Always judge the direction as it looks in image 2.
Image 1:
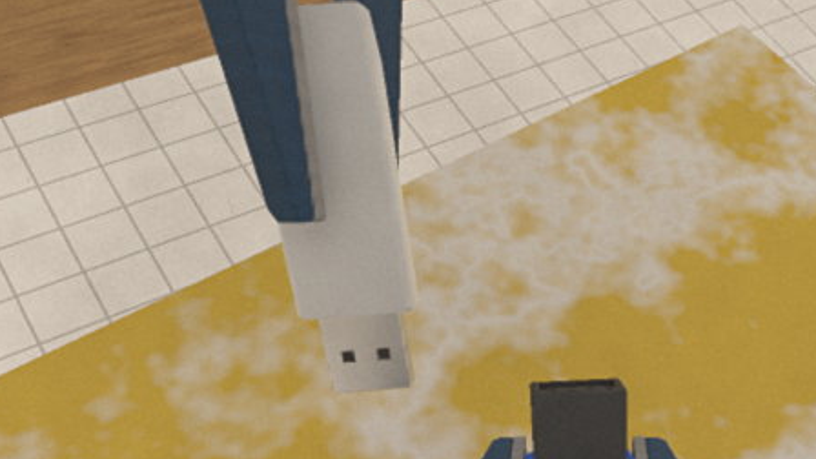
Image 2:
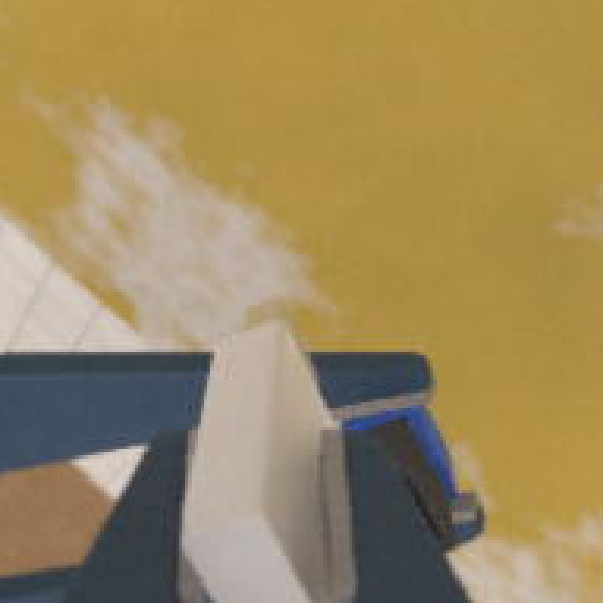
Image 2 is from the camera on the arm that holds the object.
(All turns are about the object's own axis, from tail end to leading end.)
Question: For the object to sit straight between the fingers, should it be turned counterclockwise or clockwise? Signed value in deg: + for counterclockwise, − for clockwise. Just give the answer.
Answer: -24
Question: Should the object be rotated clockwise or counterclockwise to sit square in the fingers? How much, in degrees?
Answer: clockwise, 24°
